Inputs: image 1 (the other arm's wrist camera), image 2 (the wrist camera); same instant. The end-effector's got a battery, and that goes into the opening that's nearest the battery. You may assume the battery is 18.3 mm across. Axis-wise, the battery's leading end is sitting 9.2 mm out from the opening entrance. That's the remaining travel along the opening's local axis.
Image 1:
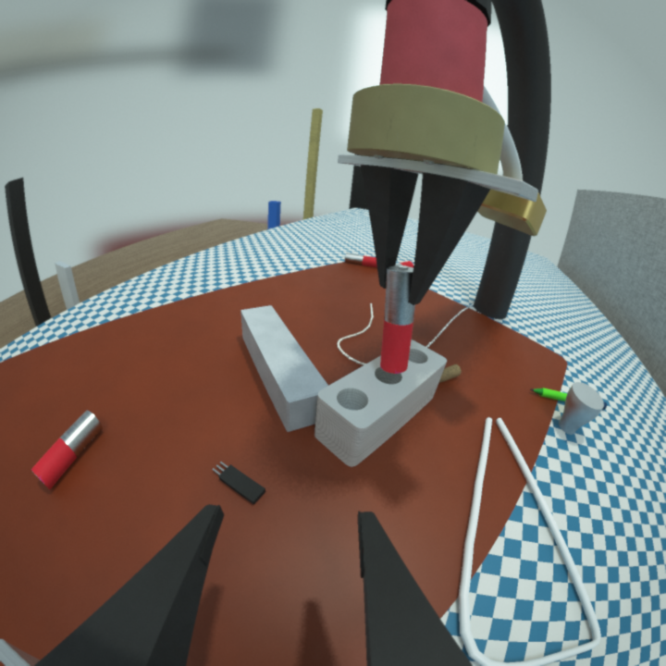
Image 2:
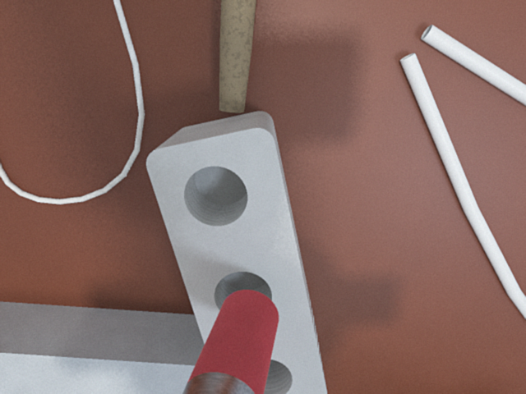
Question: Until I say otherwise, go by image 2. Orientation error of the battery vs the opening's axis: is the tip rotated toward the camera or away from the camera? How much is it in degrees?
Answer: 1.2° toward

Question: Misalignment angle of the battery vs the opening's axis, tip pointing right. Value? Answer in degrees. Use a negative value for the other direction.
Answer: 9.0

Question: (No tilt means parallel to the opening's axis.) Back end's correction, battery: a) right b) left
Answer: a
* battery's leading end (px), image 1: (393,366)
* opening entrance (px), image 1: (388,375)
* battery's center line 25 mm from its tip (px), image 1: (397,332)
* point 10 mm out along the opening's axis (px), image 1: (391,363)
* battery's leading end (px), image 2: (250,314)
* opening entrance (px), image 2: (243,296)
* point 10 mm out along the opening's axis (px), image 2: (241,315)
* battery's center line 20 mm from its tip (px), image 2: (234,361)
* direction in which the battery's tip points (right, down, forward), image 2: [0.17, -0.34, 0.93]
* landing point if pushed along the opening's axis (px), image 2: (251,297)
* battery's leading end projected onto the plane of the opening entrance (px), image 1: (390,377)
